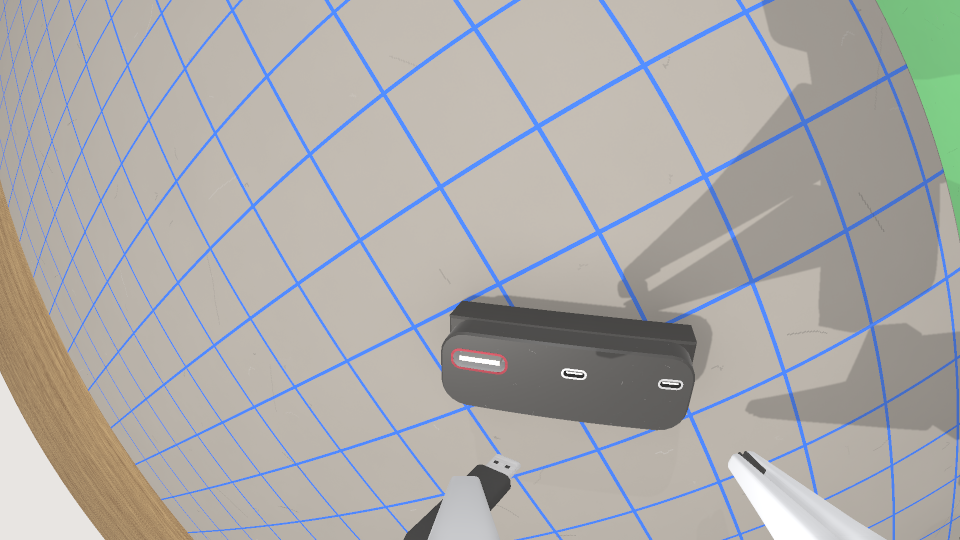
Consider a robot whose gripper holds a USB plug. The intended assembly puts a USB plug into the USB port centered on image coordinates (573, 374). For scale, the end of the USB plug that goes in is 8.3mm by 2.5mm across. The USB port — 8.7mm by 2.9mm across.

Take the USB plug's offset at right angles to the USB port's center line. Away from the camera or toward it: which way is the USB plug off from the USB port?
toward
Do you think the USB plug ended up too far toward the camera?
Yes
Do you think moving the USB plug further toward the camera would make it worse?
Yes
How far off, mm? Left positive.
13 mm
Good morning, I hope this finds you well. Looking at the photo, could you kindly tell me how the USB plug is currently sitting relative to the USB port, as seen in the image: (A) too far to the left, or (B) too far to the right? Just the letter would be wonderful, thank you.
A
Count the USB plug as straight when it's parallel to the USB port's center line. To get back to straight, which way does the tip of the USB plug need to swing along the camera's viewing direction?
Away from the camera
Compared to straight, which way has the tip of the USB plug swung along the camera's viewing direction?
Toward the camera
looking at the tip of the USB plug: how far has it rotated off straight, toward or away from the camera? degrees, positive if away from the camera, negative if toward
-9°
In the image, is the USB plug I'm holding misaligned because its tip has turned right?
Yes
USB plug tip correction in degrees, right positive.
-19
